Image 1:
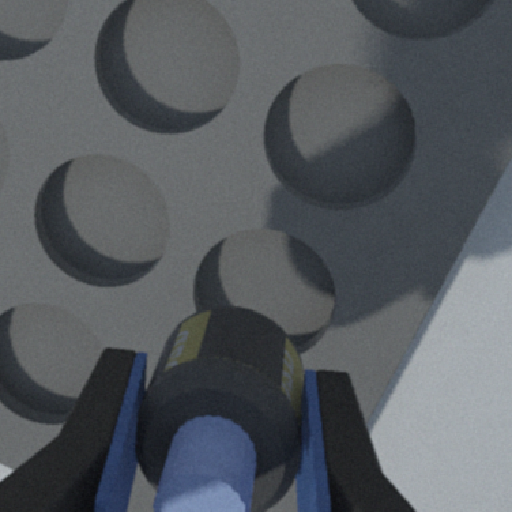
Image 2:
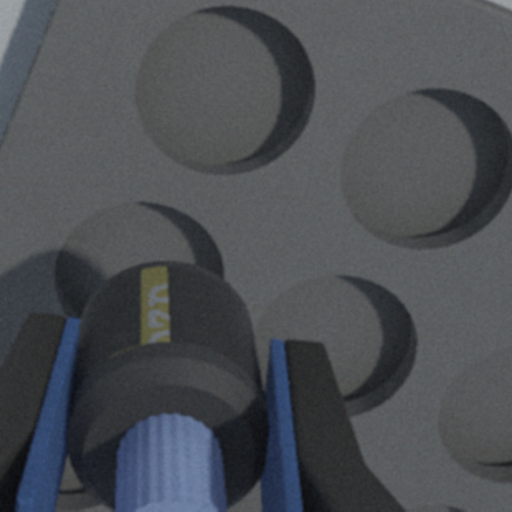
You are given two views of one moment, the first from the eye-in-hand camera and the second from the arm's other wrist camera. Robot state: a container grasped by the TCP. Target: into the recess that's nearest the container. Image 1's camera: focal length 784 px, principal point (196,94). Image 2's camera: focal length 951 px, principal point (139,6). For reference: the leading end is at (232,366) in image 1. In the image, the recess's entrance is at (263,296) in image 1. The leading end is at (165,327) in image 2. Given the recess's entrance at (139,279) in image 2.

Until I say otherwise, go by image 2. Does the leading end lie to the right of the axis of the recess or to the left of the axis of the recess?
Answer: Right
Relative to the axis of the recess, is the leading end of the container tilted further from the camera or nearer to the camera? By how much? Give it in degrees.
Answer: Nearer, 1°
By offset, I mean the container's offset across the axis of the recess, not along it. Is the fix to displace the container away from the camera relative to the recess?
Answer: Yes
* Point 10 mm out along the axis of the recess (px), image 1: (258,322)
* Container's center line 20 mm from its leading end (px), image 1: (216,440)
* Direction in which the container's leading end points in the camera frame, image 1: [0.16, -0.17, 0.97]
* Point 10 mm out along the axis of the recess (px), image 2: (139,316)
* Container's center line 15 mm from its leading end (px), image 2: (167,405)
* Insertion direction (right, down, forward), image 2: [0.00, -0.27, 0.96]
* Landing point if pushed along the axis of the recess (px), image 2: (162,256)
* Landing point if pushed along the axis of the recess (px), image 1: (244,314)
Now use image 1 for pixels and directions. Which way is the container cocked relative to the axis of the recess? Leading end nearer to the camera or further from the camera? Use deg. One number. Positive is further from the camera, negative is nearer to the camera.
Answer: 1
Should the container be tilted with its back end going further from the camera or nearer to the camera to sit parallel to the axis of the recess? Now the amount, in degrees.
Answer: Further, 1°
